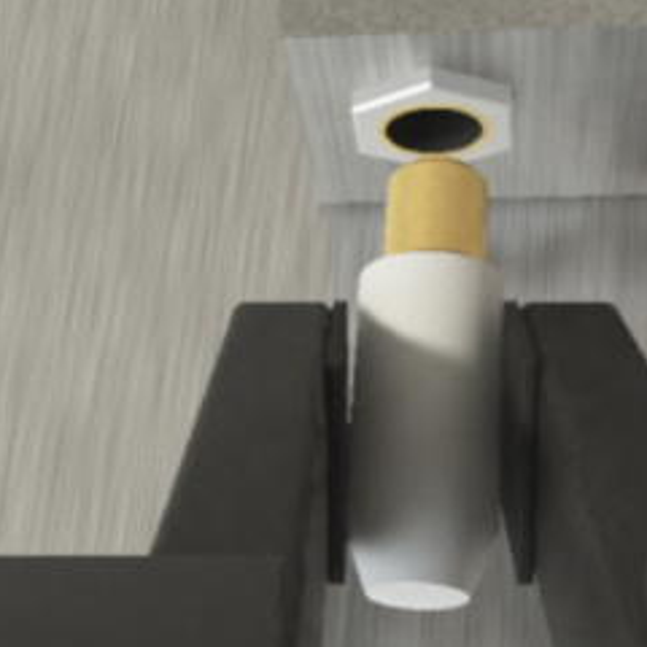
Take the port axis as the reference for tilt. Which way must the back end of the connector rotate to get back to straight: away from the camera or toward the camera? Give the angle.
Away from the camera, 2°
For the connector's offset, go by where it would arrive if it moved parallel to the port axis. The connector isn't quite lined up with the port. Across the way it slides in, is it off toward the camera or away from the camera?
toward
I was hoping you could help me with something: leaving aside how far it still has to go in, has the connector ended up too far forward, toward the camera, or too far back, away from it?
forward
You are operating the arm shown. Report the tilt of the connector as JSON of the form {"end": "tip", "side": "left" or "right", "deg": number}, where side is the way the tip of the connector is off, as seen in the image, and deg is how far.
{"end": "tip", "side": "right", "deg": 3}
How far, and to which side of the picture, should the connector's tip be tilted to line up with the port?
3° to the left
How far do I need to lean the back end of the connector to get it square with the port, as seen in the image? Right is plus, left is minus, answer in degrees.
3°
